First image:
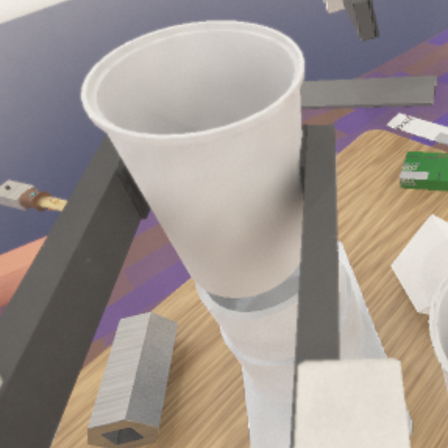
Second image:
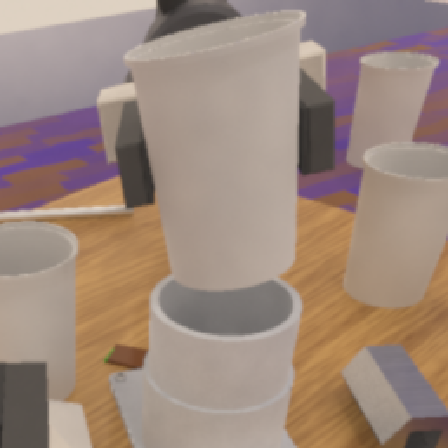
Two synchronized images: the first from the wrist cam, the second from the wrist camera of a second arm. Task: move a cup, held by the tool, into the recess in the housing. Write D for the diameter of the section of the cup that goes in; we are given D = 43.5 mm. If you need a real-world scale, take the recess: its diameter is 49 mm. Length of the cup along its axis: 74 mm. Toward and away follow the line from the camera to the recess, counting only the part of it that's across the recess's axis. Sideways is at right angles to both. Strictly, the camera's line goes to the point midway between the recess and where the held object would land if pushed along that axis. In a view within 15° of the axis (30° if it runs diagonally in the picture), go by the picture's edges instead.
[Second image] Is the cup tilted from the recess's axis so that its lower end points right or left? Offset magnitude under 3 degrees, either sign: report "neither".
right
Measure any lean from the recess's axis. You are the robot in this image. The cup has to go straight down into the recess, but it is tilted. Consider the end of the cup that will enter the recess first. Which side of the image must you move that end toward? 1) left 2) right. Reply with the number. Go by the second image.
1
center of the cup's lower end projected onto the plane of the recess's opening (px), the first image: (258, 264)
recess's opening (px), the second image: (224, 299)
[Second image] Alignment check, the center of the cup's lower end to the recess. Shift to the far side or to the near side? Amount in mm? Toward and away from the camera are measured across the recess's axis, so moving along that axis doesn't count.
near side, 4.5 mm
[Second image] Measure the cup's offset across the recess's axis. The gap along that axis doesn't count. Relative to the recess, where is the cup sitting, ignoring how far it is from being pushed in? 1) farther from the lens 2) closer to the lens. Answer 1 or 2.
1
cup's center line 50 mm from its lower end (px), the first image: (217, 140)
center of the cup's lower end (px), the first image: (247, 243)
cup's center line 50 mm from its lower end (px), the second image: (219, 117)
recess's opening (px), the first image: (263, 255)
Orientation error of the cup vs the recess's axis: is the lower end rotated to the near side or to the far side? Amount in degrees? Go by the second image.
near side, 3 degrees
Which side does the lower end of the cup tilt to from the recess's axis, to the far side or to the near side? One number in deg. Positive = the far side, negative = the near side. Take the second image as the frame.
-3
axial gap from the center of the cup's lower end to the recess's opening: 12.7 mm
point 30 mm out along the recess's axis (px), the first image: (237, 201)
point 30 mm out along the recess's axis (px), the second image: (233, 222)
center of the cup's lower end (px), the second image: (232, 262)
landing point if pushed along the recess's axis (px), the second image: (228, 293)
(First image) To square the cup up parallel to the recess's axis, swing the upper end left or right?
left
